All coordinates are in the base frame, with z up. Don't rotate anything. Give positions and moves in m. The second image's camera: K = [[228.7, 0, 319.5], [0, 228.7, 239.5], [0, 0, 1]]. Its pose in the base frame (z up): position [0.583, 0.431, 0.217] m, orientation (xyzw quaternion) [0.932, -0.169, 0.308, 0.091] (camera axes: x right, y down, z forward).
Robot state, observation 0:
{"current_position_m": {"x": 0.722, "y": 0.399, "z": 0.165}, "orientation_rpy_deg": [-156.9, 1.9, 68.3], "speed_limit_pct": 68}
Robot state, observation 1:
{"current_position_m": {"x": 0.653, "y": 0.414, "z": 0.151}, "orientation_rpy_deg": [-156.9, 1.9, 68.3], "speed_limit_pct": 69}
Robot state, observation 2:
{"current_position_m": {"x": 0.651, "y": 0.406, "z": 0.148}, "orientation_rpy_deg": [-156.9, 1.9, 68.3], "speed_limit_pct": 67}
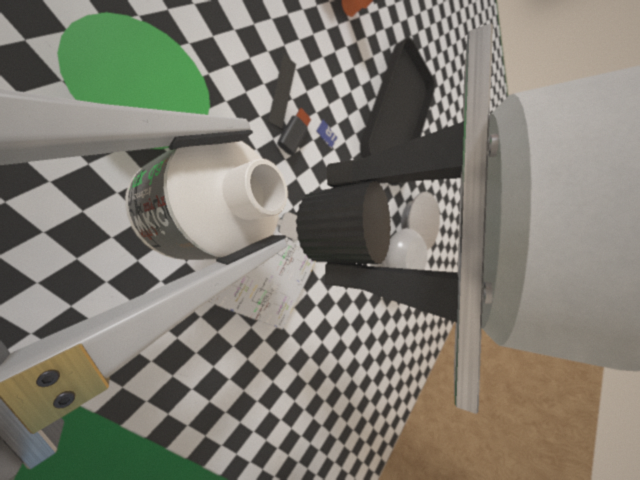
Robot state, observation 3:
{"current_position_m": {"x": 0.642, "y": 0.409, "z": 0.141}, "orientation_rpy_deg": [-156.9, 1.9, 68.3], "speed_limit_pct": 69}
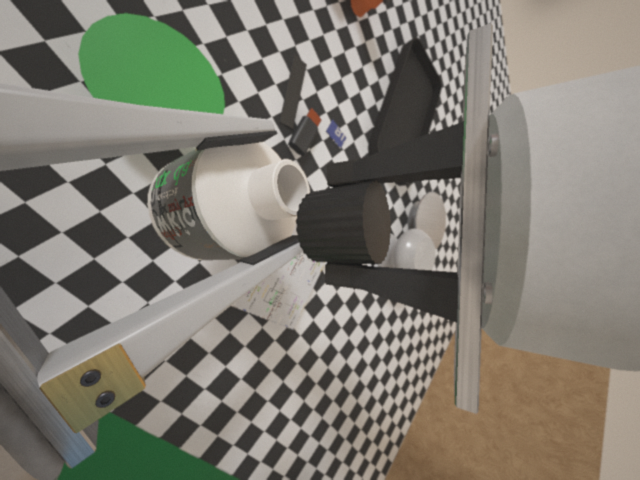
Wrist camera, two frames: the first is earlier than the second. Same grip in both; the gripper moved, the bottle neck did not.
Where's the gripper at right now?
{"x": 0.642, "y": 0.409, "z": 0.141}
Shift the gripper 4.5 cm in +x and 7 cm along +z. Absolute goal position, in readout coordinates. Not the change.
{"x": 0.687, "y": 0.409, "z": 0.211}
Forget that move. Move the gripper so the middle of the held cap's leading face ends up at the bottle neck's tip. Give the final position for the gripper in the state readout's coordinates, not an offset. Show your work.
Now at {"x": 0.642, "y": 0.409, "z": 0.141}
Move by {"x": 0.000, "y": 0.019, "z": -0.010}
x: 0.642 + 0.000 = 0.642
y: 0.409 + 0.019 = 0.428
z: 0.141 - 0.010 = 0.131
=> {"x": 0.642, "y": 0.428, "z": 0.131}
